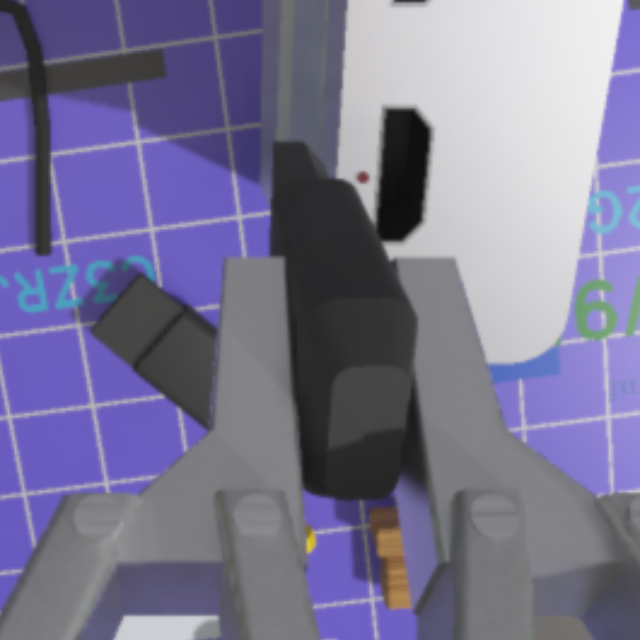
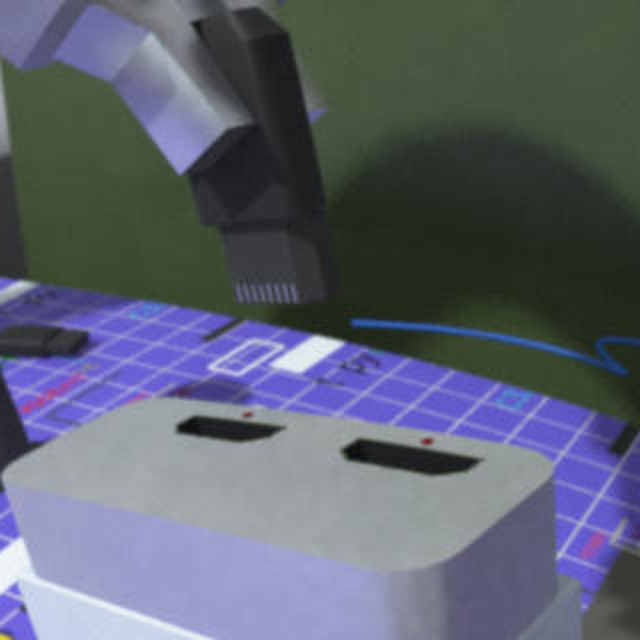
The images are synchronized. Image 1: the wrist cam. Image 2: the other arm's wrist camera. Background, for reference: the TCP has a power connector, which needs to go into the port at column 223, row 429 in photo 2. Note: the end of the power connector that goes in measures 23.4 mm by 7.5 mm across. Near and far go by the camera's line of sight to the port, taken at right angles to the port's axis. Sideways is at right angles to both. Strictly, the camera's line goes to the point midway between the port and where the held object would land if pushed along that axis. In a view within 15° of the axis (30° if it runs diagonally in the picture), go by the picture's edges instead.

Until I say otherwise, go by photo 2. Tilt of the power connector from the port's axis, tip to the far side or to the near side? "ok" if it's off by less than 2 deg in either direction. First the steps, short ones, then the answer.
If it were straight, the power connector would be seen about 77° from end-on
It's seen about 77° from end-on
Its rear end leans 77 - 77 = 0°
=> ok

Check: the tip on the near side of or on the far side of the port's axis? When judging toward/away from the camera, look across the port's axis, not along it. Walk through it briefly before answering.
Photo 2: tip at (281, 298), port at (223, 429)
Photo 1: tip at (295, 214), port at (403, 177)
Let g be the gap along the axis, d the offset away from photo 2's camera, and s the offset to the right in photo 2
s ≈ 15.6 mm
In photo 2 it looks 22.7 mm out along the axis: 0.94 g + 0.33 d - 0.02 s = 22.7
In photo 1 it looks -16.6 mm across the axis (right is positive): -0.96 d - 0.27 s = -16.6
Solving: g = 20.0 mm, d = 12.9 mm
=> Far side

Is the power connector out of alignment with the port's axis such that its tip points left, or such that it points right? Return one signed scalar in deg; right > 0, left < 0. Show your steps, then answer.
Tip at (281, 298)
50 mm back along its center line: (221, 46)
If it were straight, that would be at (231, 44)
The difference has a component of 9.9 px left
At about 5.71 px/mm, that's 9.9 / 5.71 = 1.7 mm
Its rear end leans asin(1.7 / 50) = 2° that way, so its tip points right
=> 2

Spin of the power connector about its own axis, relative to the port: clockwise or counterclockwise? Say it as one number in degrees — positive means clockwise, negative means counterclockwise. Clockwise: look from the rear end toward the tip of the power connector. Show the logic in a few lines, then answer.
Across its tip, its midline runs from (238, 298) to (329, 298)
Matched to the port, that would run from (237, 298) to (329, 298)
So it's rolled about 0°
=> 0

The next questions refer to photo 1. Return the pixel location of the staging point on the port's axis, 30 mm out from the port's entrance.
(443, 253)

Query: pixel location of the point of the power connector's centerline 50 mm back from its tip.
(355, 403)

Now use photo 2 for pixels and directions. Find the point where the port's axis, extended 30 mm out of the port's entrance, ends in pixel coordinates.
(189, 276)

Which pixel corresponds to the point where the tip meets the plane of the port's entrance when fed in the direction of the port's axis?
(299, 392)

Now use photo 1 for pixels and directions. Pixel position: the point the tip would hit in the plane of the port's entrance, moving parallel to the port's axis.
(283, 168)

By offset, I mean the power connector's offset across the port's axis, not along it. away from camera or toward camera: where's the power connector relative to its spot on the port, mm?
toward camera, 9.4 mm

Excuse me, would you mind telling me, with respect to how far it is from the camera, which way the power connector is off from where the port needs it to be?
Too near the camera

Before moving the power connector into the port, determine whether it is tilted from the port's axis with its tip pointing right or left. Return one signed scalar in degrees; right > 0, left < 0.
-1
